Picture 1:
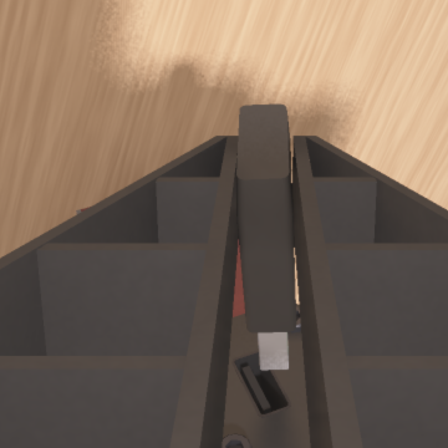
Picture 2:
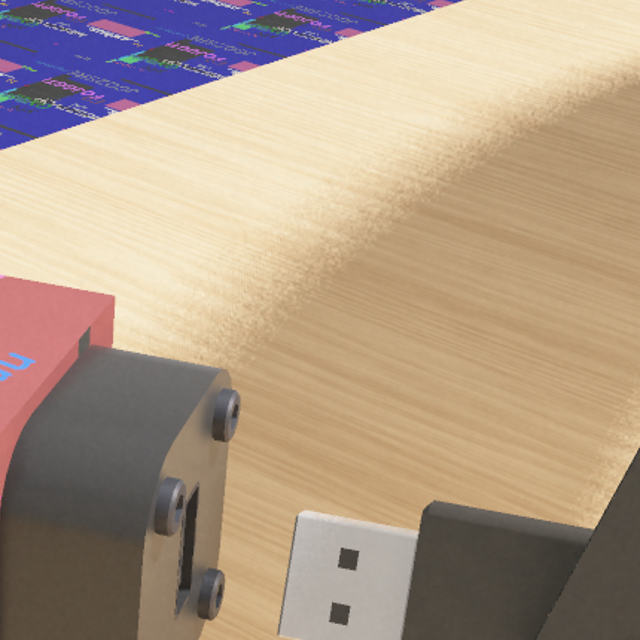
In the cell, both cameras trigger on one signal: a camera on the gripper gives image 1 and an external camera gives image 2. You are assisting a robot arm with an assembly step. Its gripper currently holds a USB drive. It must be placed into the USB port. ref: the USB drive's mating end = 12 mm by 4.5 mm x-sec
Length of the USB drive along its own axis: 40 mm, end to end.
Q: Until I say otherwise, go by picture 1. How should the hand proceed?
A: Twist the USB drive 23° counterclockwise, as seen from its tail end. Move the USB drive 2.4 mm left. Then slide it straight in.
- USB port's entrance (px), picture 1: (260,382)
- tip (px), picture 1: (274,340)
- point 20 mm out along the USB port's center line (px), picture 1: (258,300)
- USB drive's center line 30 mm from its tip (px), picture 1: (266,197)
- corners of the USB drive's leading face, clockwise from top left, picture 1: (260,313), (287,312), (289,370), (260,371)
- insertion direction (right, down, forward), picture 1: [0.02, 0.78, 0.62]
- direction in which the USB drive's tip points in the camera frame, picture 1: [0.04, 0.78, 0.63]
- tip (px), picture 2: (289,572)
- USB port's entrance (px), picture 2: (187,550)
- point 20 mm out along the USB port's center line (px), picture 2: (383,591)
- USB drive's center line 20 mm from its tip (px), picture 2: (493,611)
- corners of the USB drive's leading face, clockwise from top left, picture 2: (296,513), (302,509), (283,630), (276,637)
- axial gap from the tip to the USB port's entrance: 11.0 mm
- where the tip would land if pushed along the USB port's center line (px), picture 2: (182,549)
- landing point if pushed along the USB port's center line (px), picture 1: (274,384)
